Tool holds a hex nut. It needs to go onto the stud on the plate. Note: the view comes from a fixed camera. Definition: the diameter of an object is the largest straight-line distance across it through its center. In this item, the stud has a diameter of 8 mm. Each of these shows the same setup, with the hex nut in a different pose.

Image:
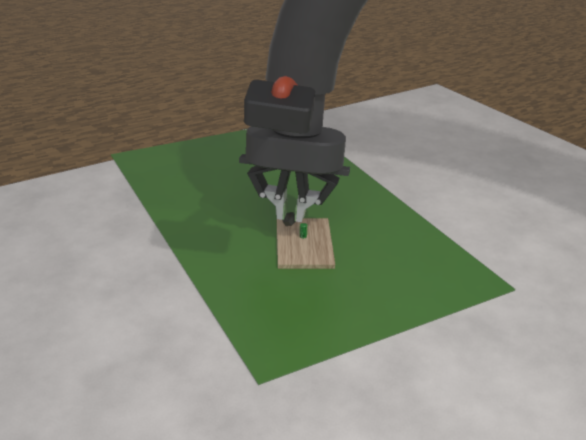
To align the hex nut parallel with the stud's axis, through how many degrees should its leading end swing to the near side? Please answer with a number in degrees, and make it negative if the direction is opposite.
7

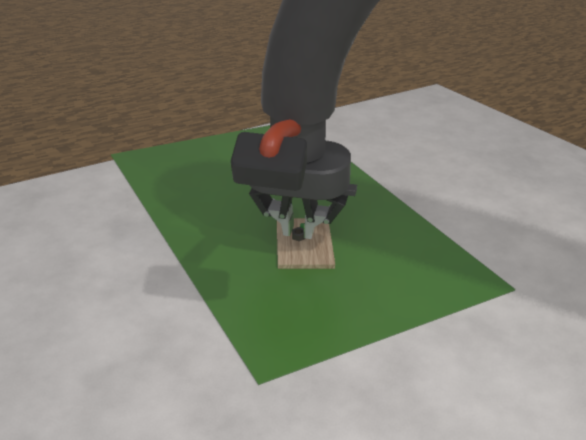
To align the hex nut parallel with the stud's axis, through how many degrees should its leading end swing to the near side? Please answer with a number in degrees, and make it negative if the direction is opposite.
4

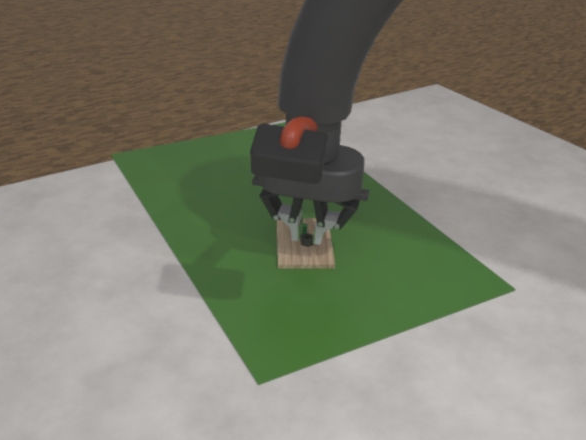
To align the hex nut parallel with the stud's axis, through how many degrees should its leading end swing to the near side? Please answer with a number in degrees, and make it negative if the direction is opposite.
0

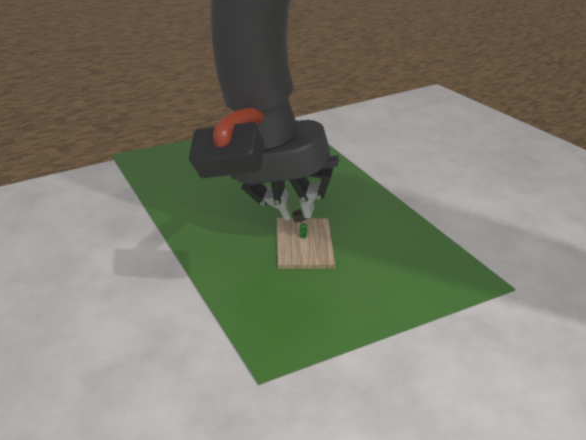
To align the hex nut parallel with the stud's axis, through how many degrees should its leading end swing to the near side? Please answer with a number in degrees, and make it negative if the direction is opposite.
4

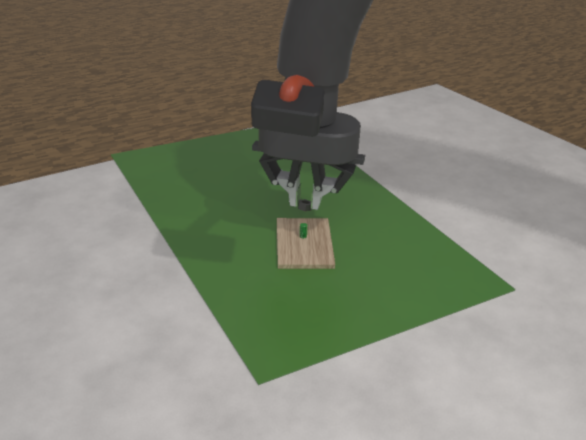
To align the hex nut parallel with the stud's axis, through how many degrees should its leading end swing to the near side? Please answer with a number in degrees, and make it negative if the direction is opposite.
-8

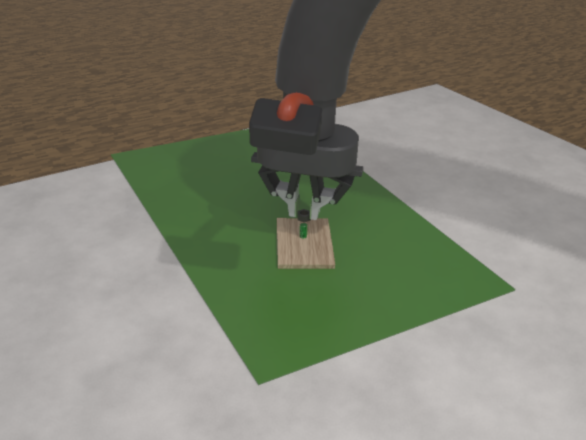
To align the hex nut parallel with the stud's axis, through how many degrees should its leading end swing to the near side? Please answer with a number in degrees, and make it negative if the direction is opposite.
0

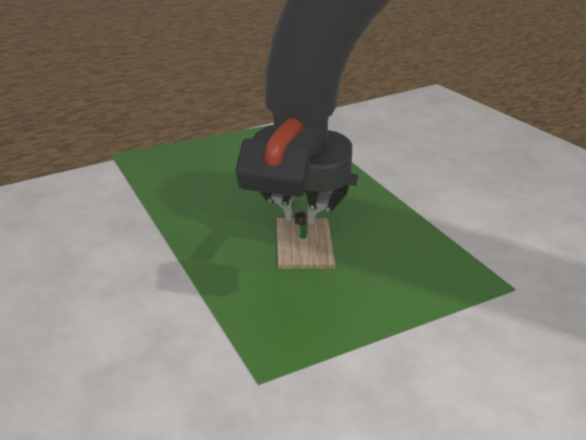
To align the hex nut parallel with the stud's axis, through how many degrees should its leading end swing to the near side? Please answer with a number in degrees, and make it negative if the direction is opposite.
11

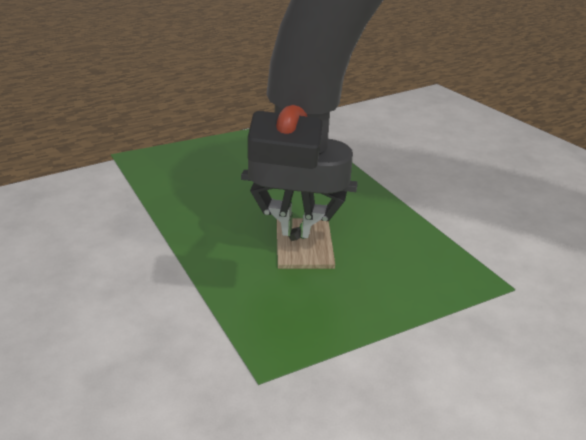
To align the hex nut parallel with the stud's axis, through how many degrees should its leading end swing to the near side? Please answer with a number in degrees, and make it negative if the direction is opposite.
-5
